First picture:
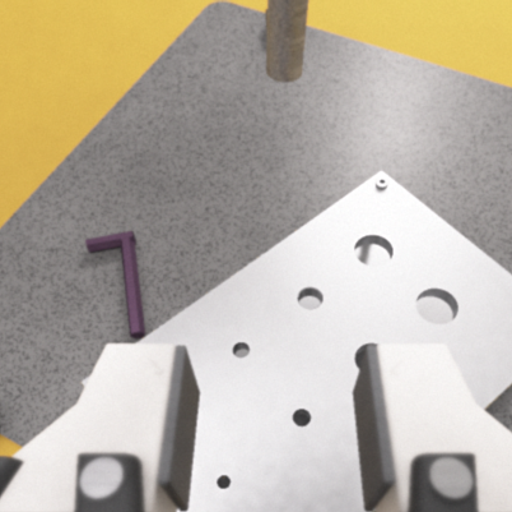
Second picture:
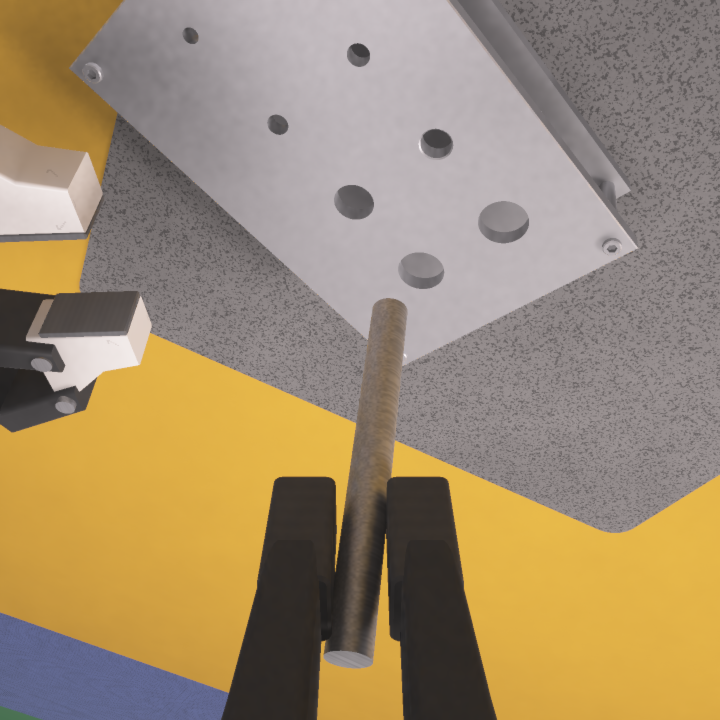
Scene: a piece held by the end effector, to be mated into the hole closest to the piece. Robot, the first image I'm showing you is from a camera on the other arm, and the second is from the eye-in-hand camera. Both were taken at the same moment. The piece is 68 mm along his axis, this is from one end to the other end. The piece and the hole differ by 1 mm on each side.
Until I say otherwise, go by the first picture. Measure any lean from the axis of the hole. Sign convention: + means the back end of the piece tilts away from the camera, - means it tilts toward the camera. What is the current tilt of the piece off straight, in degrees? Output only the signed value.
+4.0
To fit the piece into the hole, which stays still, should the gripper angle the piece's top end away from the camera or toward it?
Angle the top end 4.0 degrees toward the camera.
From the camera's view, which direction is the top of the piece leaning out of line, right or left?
Right
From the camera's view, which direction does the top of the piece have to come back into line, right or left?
Left
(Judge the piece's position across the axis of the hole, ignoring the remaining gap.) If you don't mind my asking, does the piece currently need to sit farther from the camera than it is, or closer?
farther
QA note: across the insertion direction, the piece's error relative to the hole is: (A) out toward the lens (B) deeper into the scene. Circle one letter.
A
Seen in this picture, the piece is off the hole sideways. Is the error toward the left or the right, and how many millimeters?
Toward the left, 8.8 mm
